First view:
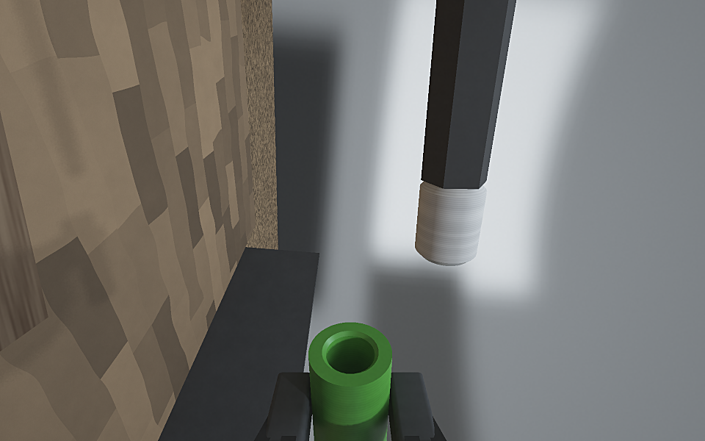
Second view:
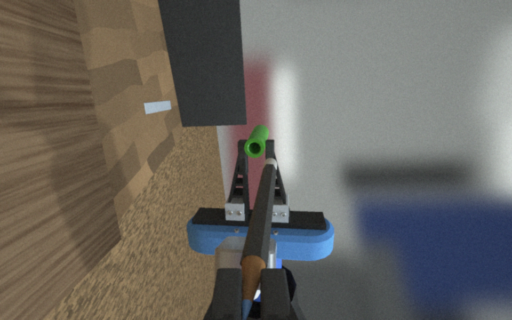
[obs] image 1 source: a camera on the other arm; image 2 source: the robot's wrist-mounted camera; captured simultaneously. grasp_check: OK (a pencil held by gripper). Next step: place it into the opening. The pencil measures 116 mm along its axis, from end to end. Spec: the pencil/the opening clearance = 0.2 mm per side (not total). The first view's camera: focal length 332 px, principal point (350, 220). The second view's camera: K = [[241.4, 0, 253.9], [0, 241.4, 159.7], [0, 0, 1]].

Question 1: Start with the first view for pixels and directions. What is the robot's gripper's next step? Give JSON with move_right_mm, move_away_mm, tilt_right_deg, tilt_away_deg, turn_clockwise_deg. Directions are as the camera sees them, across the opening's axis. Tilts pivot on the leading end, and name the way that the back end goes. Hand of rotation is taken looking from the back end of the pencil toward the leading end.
{"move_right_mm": -14.8, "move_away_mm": 1.8, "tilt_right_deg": 0, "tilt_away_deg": -1, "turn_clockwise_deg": 0}
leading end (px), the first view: (444, 254)
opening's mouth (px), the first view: (350, 350)
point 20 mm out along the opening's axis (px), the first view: (350, 261)
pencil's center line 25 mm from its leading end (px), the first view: (466, 76)
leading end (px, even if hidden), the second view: (270, 163)
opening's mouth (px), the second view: (254, 148)
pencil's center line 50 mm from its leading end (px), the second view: (265, 196)
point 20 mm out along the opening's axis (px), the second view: (250, 156)
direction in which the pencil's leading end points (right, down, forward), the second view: [0.12, -0.32, 0.94]
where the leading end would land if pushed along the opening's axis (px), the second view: (272, 153)
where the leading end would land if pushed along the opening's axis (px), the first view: (429, 367)
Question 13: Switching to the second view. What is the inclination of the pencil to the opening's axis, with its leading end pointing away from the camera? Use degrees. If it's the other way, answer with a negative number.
1
